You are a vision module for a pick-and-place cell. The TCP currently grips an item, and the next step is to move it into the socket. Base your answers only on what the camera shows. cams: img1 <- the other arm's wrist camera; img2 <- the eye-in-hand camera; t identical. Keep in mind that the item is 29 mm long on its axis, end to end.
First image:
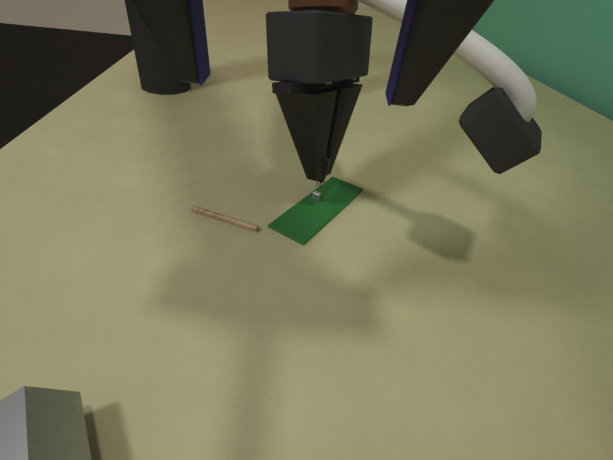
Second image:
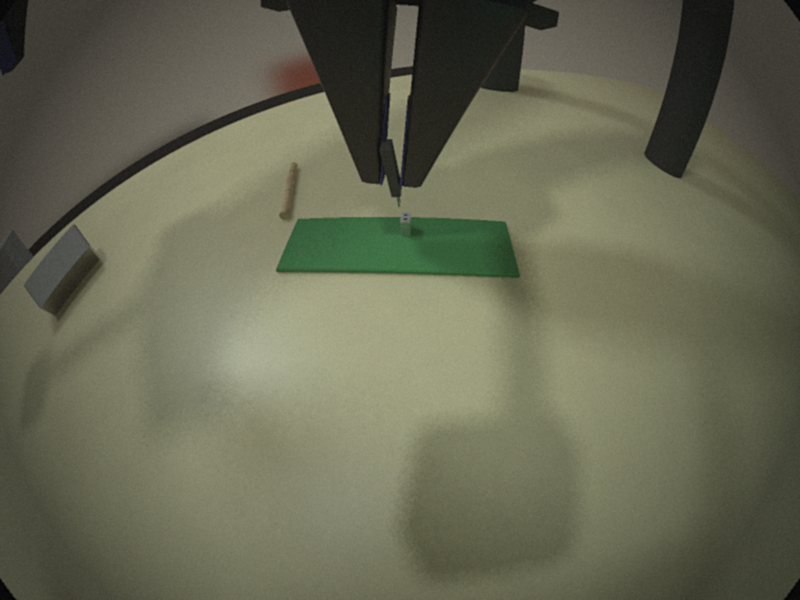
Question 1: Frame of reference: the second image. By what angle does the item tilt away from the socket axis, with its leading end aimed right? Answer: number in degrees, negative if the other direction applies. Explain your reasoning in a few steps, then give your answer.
Leading end at (399, 204)
20 mm back along its center line: (390, 164)
If it were straight, that would be at (397, 158)
The difference has a component of 7.2 px left
At about 2.94 px/mm, that's 7.2 / 2.94 = 2.4 mm
Its top leans asin(2.4 / 20) = 7° that way, so its leading end points right
Answer: +7
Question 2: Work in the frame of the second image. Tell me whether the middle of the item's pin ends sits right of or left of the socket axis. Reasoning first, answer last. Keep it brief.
Leading end at (399, 204), socket at (405, 216)
Gap along the axis ≈ 6.9 mm
Pushed straight in, it lands at (400, 218)
Its miss has a component of 5.5 px left
Scale that way ≈ 2.49 px/mm
Offset = 5.5 / 2.49 = 2.2 mm
Answer: Left
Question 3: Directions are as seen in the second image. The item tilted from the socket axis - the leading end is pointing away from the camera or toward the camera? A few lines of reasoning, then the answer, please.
If it were straight, the item would be seen about 54° from end-on
It's seen about 44° from end-on
Its top leans 54 - 44 = 10° toward the camera, so its leading end points away from the camera
Answer: Away
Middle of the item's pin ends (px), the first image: (317, 186)
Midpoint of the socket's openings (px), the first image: (317, 192)
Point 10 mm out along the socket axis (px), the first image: (318, 182)
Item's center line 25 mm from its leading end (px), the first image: (325, 162)
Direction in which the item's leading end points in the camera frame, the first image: [-0.20, 0.62, 0.76]
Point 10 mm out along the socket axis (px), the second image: (405, 196)
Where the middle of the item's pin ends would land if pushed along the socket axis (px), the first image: (316, 194)
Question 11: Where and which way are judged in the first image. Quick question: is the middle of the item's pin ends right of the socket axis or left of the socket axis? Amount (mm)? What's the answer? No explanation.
Left, 0.3 mm
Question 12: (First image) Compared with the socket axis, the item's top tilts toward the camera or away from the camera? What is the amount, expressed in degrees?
Toward, 11°
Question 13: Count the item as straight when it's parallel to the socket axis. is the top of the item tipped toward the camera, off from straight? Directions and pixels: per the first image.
yes
